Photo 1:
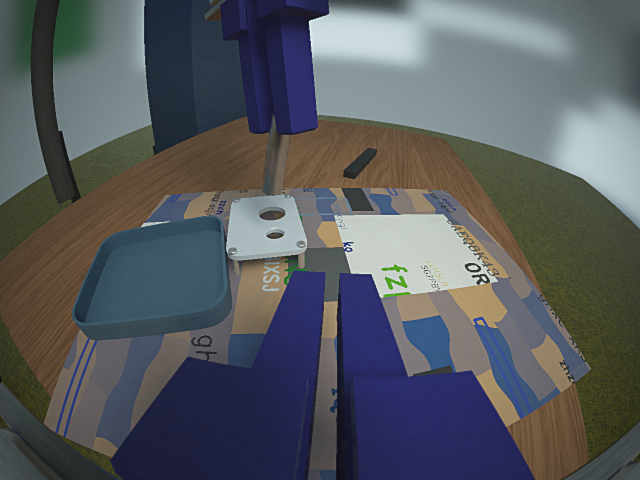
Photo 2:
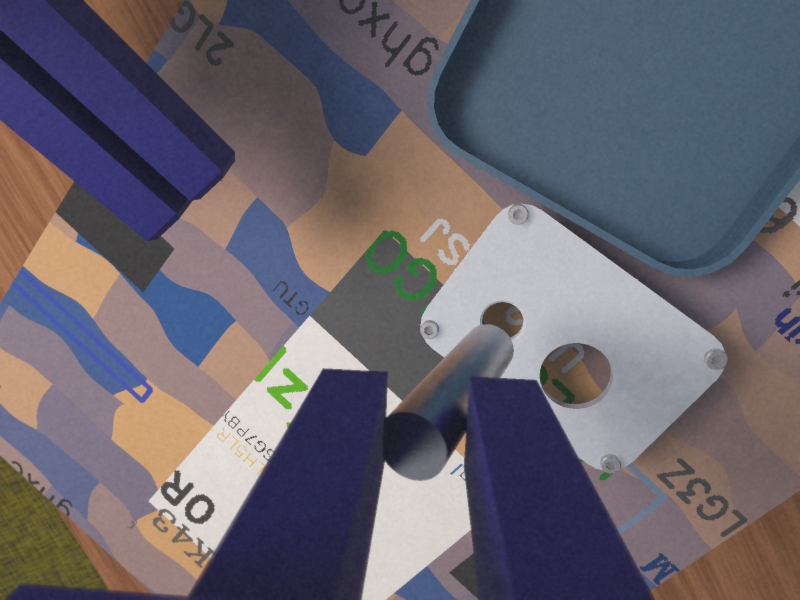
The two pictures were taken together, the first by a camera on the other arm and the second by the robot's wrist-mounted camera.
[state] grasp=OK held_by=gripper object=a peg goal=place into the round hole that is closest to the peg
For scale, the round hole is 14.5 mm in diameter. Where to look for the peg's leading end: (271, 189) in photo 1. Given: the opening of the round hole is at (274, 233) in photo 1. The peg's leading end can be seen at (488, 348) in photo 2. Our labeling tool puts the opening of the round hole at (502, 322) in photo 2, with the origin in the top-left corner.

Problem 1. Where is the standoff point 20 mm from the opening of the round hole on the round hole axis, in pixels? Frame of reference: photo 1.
(273, 211)
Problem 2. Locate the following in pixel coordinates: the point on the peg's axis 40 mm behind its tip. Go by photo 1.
(279, 137)
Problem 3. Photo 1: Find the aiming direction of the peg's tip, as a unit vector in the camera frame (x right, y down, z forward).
[-0.23, 0.72, 0.66]
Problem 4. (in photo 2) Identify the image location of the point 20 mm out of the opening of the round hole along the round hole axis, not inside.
(502, 339)
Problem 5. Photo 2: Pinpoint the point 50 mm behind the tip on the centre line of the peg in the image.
(422, 432)
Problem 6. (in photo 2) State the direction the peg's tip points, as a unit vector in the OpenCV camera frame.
[0.41, -0.25, 0.88]
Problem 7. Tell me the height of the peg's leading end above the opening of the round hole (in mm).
40.2 mm
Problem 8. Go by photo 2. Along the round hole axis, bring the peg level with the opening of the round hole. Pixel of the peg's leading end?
(492, 312)
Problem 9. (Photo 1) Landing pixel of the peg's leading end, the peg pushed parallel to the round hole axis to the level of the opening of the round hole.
(274, 236)
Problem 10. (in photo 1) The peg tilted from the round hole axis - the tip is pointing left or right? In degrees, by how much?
Left, 9°
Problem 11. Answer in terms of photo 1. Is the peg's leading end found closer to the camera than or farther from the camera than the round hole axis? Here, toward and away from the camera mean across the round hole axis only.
Closer
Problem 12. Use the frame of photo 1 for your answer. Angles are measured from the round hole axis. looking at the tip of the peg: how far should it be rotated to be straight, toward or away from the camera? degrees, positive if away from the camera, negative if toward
-9°
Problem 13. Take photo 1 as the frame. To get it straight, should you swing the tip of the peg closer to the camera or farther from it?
closer
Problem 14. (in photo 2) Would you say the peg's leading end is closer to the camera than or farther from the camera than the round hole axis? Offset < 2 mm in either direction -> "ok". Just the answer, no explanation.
Closer
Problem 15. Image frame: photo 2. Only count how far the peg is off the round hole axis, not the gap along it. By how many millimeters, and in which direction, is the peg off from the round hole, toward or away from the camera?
3.5 mm toward the camera
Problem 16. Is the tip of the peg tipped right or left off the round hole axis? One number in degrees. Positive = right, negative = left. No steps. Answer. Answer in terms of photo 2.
13
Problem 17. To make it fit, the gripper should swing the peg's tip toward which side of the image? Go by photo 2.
Left
